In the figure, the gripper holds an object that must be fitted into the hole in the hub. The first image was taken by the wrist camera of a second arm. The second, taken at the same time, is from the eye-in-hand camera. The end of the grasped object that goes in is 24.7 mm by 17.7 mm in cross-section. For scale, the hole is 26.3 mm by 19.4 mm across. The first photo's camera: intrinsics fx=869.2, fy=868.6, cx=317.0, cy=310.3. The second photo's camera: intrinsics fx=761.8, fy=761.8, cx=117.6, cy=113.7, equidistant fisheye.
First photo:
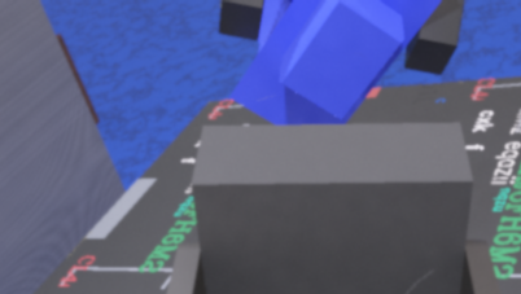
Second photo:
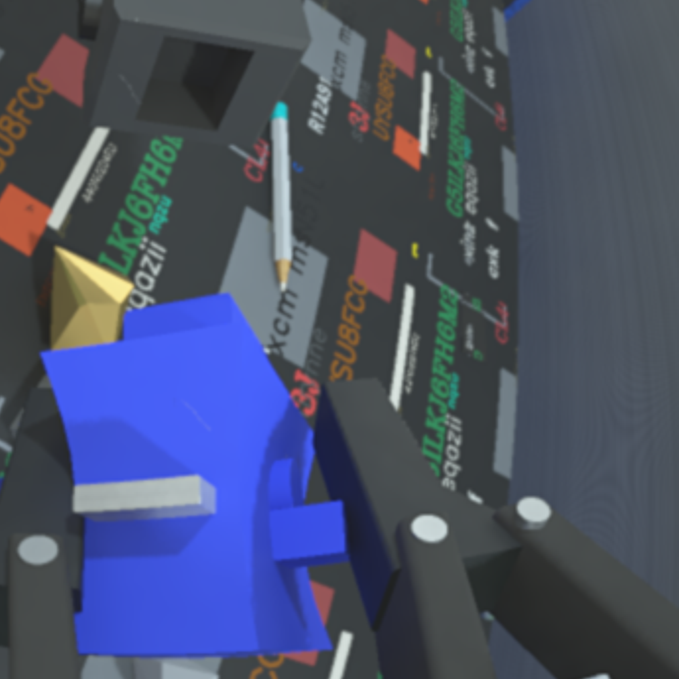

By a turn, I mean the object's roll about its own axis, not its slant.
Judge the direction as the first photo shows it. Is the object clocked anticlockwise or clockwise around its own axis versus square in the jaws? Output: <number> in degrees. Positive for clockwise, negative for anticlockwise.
+22.5

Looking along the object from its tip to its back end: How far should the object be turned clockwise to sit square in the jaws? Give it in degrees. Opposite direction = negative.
-22.5

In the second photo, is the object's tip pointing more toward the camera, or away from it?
away

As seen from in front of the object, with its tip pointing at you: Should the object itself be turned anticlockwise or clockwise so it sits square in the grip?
anticlockwise
